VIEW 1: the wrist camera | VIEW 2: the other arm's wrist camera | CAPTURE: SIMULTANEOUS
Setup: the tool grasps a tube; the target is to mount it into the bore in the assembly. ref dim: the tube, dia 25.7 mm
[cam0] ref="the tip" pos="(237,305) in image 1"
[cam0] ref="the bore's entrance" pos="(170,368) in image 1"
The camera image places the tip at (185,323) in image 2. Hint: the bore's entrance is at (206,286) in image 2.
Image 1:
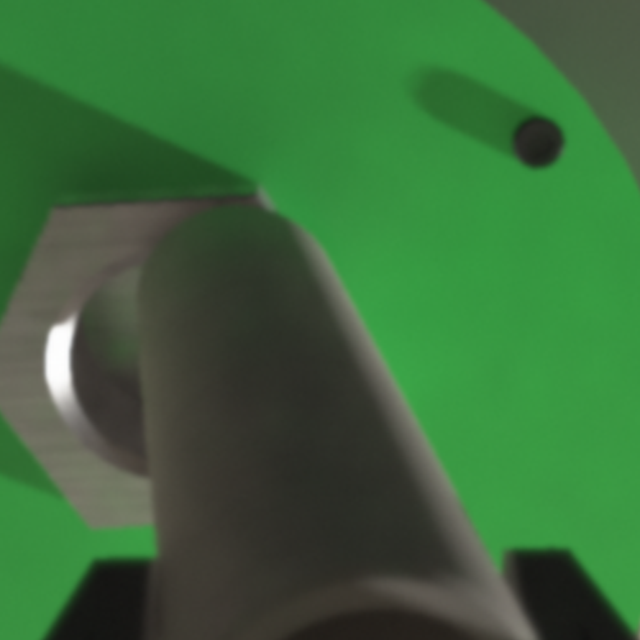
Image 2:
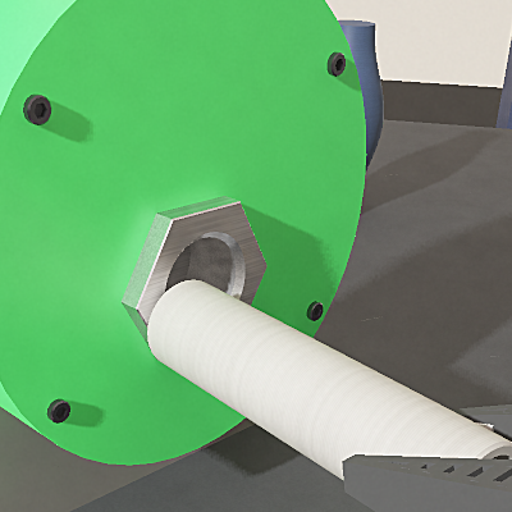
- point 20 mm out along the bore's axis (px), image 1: (159,421)
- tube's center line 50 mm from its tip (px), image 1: (279,444)
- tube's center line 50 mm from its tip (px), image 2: (303,392)
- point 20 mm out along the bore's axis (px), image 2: (256,307)
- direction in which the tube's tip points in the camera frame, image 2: [-0.61, -0.42, 0.67]
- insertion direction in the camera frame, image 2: [-0.69, -0.39, 0.60]
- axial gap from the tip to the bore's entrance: 1.5 mm
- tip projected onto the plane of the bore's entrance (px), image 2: (181,321)
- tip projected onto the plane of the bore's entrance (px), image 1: (237,302)

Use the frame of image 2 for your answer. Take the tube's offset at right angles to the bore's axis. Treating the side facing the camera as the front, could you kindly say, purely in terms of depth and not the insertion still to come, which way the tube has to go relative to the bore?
Toward the back

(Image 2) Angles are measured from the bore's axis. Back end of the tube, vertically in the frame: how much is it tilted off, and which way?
3°, down

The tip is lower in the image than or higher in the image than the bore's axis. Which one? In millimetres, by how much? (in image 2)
lower, 12.1 mm

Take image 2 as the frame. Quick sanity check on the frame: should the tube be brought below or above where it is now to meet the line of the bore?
Above

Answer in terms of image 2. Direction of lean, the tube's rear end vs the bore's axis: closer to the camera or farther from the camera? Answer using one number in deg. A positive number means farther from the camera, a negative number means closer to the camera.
-5

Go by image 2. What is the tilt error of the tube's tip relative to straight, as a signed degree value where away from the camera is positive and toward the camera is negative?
+5°

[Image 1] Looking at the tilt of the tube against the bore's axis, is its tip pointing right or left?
left

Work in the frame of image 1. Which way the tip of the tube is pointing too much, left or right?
It points too much to the left.
